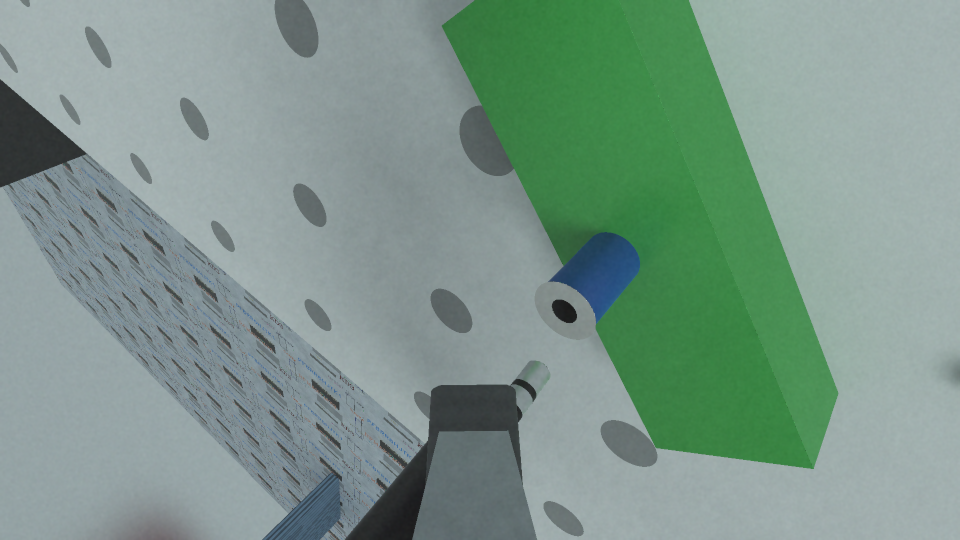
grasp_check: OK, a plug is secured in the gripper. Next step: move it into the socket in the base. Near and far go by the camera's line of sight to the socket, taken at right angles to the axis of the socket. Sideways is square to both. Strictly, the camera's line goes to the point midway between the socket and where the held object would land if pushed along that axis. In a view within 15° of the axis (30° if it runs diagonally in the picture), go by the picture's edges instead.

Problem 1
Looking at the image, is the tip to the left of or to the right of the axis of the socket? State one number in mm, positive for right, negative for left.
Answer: 2.7
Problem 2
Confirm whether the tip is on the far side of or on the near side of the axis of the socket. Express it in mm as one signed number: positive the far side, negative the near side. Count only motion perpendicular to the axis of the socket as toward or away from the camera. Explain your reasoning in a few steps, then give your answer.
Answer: Tip at (540, 368), socket at (564, 311)
Gap along the axis ≈ 9.6 mm
Pushed straight in, it lands at (577, 325)
Its miss has a component of 2.6 px to the far side
Scale that way ≈ 4.52 px/mm
Offset = 2.6 / 4.52 = 0.6 mm
=> 0.6
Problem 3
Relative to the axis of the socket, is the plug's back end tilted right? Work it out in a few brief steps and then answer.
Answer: Tip at (540, 368)
10 mm back along its center line: (500, 422)
If it were straight, that would be at (496, 419)
The difference has a component of 4.2 px right
At about 8.43 px/mm, that's 4.2 / 8.43 = 0.5 mm
Its back end leans asin(0.5 / 10) = 3° that way, so its tip points left
=> yes
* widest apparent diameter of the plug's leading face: 19 px
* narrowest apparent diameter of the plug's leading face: 11 px
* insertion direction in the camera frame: [0.60, -0.52, 0.60]
